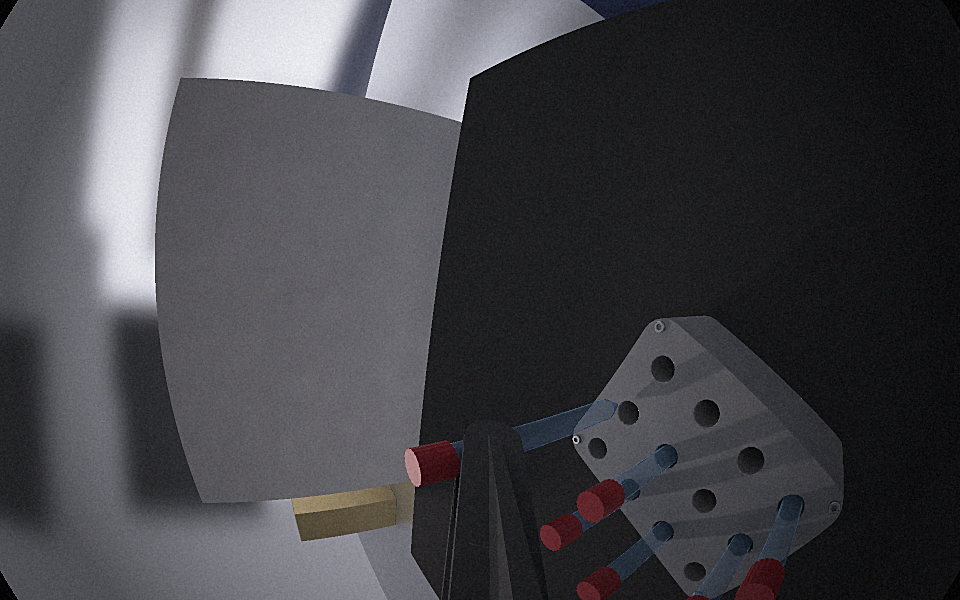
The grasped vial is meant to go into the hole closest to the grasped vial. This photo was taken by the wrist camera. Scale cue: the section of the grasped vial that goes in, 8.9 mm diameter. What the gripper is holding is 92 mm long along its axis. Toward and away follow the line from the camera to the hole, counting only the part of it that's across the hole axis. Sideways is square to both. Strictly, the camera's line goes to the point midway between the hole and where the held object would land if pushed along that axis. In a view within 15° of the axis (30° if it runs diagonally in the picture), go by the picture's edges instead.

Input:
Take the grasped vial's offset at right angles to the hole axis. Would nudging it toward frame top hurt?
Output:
Yes
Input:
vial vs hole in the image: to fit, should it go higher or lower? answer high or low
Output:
low
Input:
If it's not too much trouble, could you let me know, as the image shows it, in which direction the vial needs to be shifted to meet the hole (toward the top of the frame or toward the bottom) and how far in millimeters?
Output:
Toward the bottom of the frame, 5 mm
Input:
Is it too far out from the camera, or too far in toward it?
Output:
Too far out from the camera, 1 mm.
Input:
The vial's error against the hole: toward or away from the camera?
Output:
Away
